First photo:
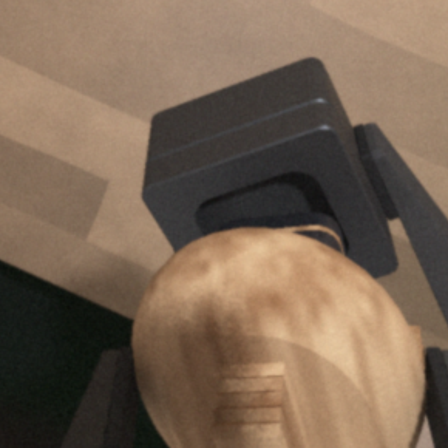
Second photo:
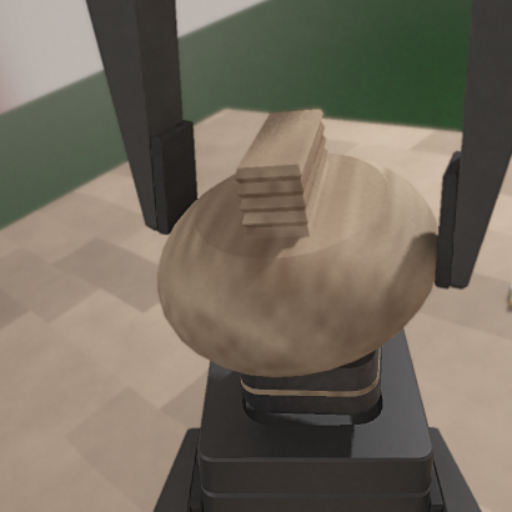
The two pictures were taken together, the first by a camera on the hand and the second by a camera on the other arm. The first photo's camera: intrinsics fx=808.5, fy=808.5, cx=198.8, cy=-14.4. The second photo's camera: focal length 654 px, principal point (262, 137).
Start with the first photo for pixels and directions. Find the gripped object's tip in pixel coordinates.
(286, 261)
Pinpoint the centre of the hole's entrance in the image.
(272, 232)
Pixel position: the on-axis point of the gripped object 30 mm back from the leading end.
(274, 406)
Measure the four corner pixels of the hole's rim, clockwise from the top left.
(185, 206), (310, 164), (356, 258), (238, 294)
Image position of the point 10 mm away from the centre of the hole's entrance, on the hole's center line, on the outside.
(275, 273)
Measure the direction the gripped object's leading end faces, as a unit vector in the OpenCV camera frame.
[0.16, -0.43, 0.89]
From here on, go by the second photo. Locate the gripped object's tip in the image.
(316, 369)
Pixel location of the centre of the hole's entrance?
(310, 371)
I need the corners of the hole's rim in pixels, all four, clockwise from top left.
(247, 328), (369, 327), (387, 424), (240, 425)
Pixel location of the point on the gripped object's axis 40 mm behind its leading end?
(286, 159)
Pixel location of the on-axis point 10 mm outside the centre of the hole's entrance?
(310, 328)
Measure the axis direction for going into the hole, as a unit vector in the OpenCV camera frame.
[0.04, 0.92, 0.40]
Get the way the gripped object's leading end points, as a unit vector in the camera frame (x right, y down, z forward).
[0.15, 0.94, 0.32]
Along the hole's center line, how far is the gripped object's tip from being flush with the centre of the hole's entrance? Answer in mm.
4.1 mm
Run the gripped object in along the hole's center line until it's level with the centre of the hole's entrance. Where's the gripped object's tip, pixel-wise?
(317, 387)
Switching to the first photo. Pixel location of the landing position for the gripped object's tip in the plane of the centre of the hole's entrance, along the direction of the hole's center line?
(285, 244)
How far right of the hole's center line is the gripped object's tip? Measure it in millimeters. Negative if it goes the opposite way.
2.1
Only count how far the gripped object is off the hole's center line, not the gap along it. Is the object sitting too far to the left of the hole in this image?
No
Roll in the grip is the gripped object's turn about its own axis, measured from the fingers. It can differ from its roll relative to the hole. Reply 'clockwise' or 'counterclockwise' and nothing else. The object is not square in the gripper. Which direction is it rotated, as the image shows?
counterclockwise
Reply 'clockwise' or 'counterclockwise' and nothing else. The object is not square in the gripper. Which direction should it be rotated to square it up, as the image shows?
clockwise
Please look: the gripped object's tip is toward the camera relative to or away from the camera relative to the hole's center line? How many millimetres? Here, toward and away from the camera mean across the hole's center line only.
away, 3.2 mm
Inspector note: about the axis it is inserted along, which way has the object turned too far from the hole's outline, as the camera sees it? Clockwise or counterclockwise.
clockwise
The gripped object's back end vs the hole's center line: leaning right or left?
left
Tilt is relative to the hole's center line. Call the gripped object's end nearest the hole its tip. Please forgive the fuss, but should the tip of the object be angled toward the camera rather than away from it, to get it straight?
Yes
